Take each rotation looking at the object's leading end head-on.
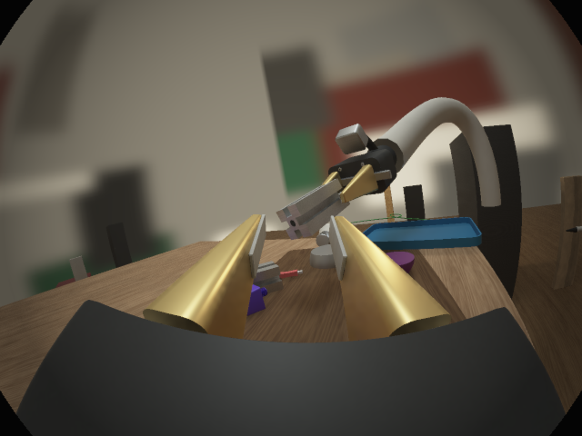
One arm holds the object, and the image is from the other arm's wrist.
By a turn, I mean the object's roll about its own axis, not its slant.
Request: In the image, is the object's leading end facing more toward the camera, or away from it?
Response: Toward

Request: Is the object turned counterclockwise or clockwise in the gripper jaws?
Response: Counterclockwise
